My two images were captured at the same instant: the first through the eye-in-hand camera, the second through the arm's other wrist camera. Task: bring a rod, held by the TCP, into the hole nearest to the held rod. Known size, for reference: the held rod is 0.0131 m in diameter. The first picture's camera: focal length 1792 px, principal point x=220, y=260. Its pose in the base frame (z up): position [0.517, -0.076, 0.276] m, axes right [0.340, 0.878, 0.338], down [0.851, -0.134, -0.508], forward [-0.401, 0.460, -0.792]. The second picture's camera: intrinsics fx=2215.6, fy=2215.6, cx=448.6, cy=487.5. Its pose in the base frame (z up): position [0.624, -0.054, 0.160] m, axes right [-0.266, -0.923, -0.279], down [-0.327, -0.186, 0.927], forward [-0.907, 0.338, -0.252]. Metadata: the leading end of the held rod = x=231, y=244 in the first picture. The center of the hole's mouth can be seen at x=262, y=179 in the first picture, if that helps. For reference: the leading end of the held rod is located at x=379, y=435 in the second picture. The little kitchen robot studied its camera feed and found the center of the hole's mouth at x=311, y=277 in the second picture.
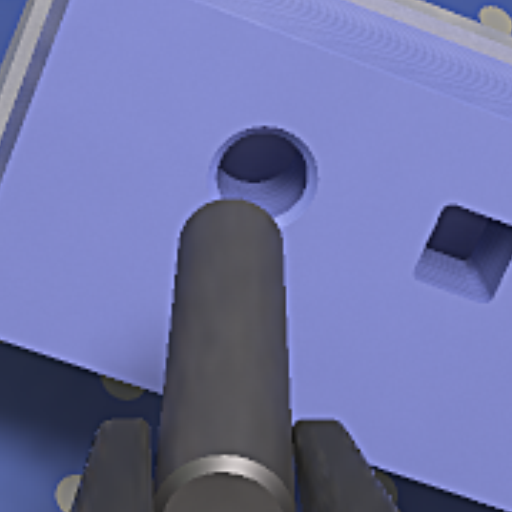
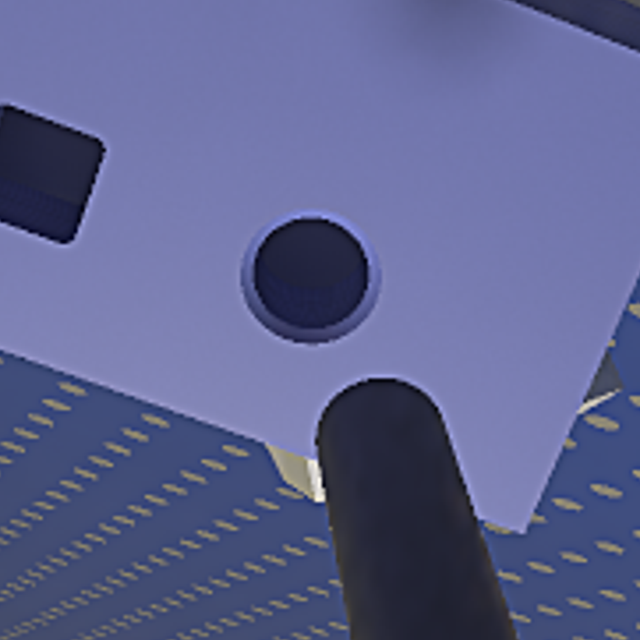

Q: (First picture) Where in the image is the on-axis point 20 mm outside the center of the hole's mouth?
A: x=273, y=228
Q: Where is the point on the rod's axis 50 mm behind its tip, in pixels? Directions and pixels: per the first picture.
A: x=225, y=427
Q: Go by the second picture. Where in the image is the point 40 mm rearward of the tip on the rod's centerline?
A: x=423, y=603
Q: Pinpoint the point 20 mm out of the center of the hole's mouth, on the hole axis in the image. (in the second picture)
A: x=310, y=330
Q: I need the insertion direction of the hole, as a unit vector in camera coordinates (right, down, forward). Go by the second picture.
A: [-0.05, -0.37, 0.93]
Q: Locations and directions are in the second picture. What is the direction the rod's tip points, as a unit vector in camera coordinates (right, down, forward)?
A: [-0.12, -0.37, 0.92]
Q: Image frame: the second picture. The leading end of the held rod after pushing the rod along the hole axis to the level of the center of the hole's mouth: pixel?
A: x=371, y=318
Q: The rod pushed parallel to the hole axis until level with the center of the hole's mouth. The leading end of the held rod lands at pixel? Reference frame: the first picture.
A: x=215, y=146
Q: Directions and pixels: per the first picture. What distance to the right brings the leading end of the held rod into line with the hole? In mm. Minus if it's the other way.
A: 5.9
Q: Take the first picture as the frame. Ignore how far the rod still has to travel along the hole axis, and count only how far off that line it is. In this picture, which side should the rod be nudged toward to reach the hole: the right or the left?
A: It should be nudged toward the right.
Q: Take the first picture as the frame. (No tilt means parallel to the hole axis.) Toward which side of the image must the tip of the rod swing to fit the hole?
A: Left
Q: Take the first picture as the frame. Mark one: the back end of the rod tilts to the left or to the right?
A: left
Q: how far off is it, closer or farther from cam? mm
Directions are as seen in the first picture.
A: closer, 6.3 mm
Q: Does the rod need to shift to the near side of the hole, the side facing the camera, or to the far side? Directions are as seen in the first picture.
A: far
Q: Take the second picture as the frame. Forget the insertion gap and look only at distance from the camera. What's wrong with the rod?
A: Too far from the camera.
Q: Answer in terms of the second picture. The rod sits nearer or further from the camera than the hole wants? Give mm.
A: Further, 5.2 mm.
